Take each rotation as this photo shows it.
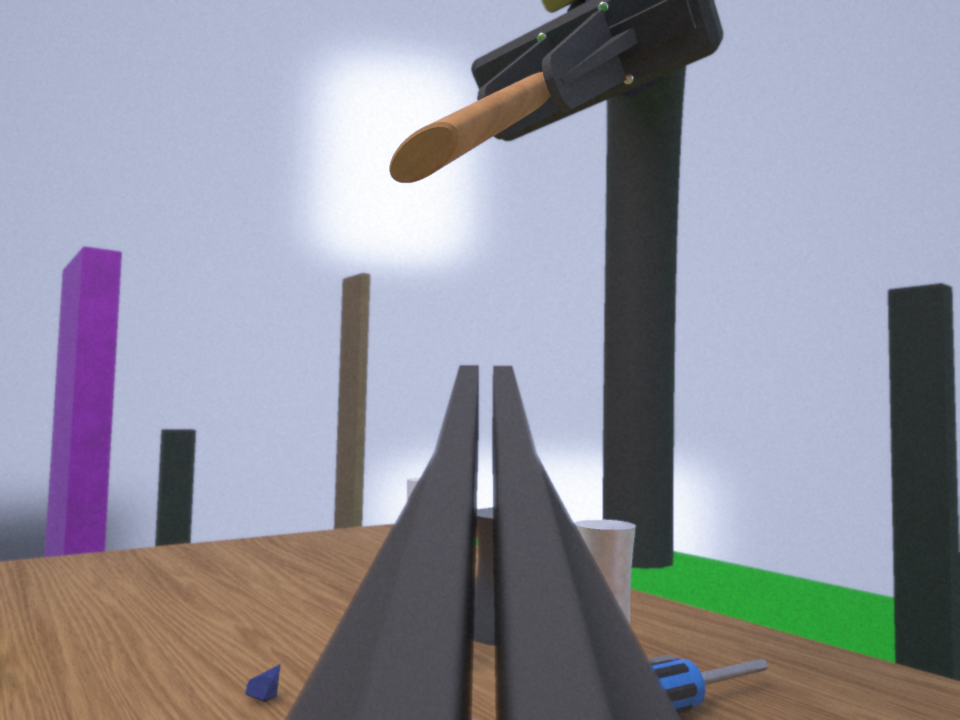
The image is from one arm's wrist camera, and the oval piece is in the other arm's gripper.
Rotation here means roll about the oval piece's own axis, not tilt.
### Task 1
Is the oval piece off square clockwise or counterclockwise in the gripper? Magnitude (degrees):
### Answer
10.6° counterclockwise
